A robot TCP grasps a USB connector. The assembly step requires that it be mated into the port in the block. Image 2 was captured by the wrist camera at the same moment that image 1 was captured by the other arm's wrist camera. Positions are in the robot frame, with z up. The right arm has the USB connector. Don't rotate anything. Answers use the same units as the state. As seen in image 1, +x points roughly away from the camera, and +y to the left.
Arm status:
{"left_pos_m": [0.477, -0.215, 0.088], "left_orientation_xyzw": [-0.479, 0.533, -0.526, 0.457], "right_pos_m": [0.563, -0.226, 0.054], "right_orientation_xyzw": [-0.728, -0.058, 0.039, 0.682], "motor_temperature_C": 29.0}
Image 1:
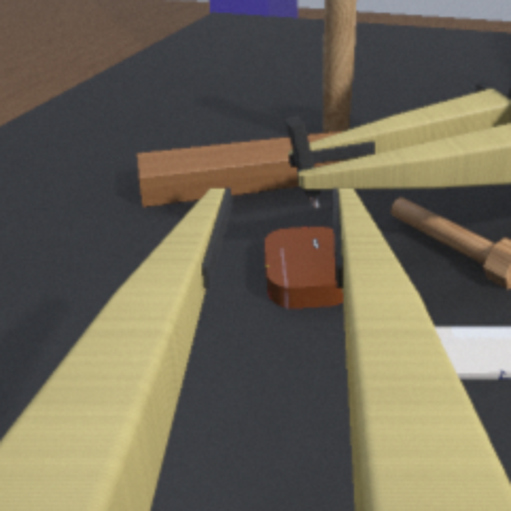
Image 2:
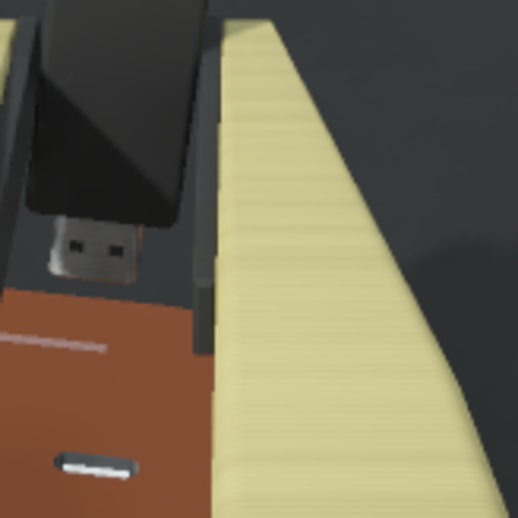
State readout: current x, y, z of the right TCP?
[0.563, -0.226, 0.054]

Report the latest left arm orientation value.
[-0.479, 0.533, -0.526, 0.457]

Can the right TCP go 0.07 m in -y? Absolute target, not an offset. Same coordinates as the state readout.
[0.563, -0.296, 0.054]
